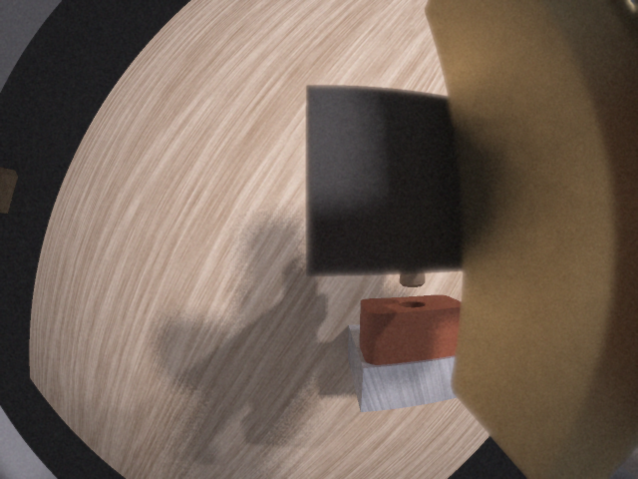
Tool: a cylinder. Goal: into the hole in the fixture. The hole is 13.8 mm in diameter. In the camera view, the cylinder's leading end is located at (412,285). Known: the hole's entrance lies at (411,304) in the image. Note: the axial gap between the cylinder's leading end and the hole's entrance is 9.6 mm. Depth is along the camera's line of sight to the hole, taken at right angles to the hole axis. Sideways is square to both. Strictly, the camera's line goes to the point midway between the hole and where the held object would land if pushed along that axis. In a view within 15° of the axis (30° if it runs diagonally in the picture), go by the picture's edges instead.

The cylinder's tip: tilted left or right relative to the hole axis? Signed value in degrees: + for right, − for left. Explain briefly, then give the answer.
Tip at (412,285)
10 mm back along its center line: (412,265)
If it were straight, that would be at (412,265)
The difference has a component of 0.0 px right
At about 1.96 px/mm, that's 0.0 / 1.96 = 0.0 mm
Its tail end leans asin(0.0 / 10) = 0° that way
=> 0
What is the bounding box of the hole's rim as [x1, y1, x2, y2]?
[398, 301, 425, 307]
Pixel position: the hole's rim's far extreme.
(412,300)
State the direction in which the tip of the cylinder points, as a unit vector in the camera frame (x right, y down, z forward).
[0.01, 1.00, 0.00]
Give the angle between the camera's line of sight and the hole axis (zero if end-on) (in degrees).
76
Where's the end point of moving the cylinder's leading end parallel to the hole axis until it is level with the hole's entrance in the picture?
(411,304)
